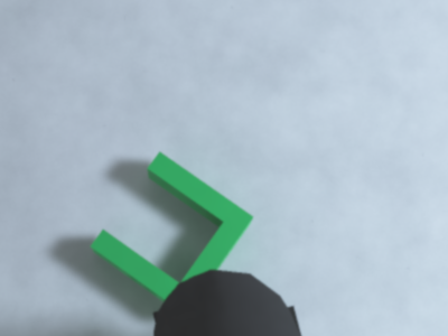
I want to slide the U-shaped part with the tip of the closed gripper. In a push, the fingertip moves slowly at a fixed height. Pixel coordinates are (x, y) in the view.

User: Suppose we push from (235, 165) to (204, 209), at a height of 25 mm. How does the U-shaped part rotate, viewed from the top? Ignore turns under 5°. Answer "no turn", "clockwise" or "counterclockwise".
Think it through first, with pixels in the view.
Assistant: In the view, it goes mostly down.
The center of mass is at (181, 241).
The push's line passes through the center of mass.
Pushing down, through the center of mass, slides it with almost no turn.
Answer: no turn
